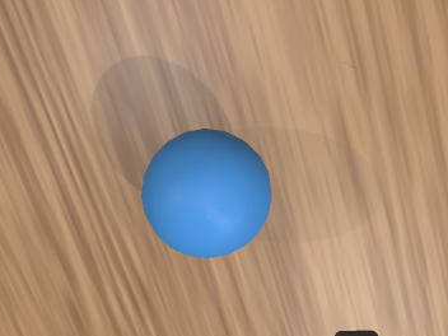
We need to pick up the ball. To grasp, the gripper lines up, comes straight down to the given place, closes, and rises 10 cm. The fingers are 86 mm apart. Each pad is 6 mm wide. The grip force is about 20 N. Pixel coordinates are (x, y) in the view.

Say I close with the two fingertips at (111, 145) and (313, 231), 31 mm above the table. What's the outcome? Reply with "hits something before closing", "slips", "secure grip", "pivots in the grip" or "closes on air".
secure grip
